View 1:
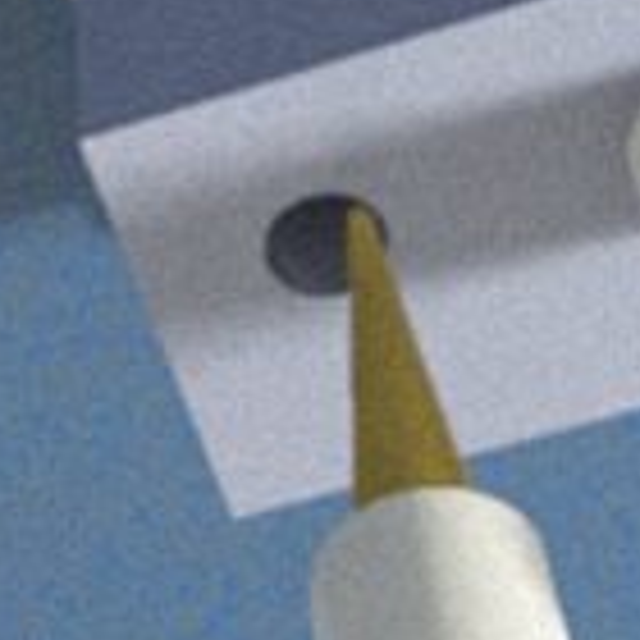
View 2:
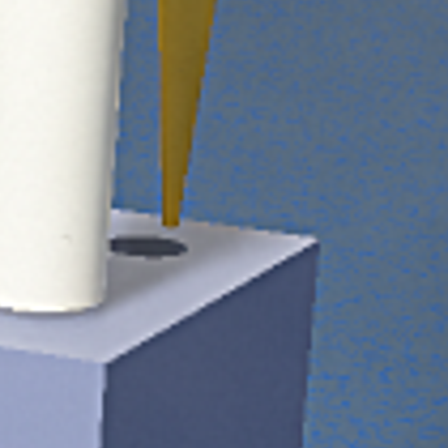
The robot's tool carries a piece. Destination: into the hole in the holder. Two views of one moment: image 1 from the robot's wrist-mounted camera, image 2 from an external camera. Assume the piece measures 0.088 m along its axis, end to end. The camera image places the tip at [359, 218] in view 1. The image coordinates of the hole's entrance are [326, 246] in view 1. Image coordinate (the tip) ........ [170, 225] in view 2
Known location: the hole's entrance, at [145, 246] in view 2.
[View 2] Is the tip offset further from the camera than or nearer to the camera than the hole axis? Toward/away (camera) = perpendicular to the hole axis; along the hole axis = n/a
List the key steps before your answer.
View 2: tip at [170, 225], hole at [145, 246]
View 1: tip at [359, 218], hole at [326, 246]
Let g be the gap along the axis, d the offset away from view 2's camera, and s the offset to the right in view 2
s ≈ 2.2 mm
In view 2 it looks 2.1 mm out along the axis: 0.97 g + 0.24 d = 2.1
In view 1 it looks 2.3 mm across the axis (right is positive): -0.87 d - 0.49 s = 2.3
Solving: g = 3.1 mm, d = -3.9 mm
Final answer: nearer
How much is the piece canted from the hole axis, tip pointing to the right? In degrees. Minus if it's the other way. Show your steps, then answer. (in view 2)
Tip at [170, 225]
10 mm back along its center line: [178, 121]
If it were straight, that would be at [178, 121]
The difference has a component of 0.0 px to the left
At about 10.98 px/mm, that's 0.0 / 10.98 = 0.0 mm
Its rear end leans asin(0.0 / 10) = 0° that way
Final answer: 0
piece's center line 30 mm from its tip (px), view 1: [418, 531]
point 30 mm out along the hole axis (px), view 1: [377, 553]
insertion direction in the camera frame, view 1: [-0.01, -0.59, 0.80]
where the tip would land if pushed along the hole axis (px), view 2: [167, 257]
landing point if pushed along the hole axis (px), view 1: [354, 192]
